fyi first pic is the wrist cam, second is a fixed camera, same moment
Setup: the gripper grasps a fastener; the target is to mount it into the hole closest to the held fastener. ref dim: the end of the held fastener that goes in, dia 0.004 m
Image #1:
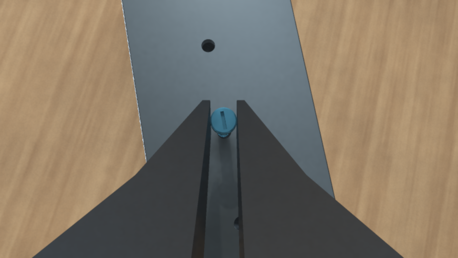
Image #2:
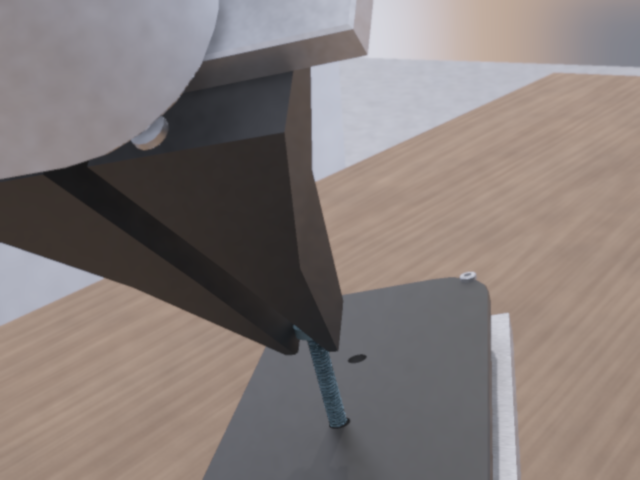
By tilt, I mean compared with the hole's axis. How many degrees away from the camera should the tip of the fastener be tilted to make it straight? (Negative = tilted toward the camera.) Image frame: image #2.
-1.9°
